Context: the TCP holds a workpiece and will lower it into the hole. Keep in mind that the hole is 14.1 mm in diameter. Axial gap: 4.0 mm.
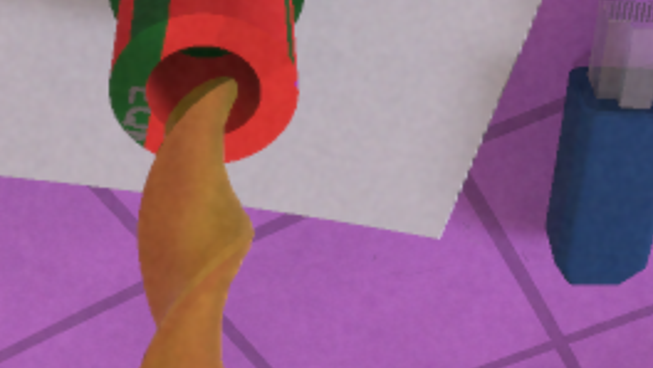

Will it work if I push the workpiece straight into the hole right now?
Yes. It's lined up and straight, so slide it straight in.

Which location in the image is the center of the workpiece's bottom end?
(200,111)

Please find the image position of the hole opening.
(203,92)

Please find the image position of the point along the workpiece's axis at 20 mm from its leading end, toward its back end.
(196,217)

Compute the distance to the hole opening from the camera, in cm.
15.3 cm

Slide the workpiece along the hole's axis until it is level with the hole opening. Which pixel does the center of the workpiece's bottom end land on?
(200,92)

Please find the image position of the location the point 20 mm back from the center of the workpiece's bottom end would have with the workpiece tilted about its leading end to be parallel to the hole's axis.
(196,217)
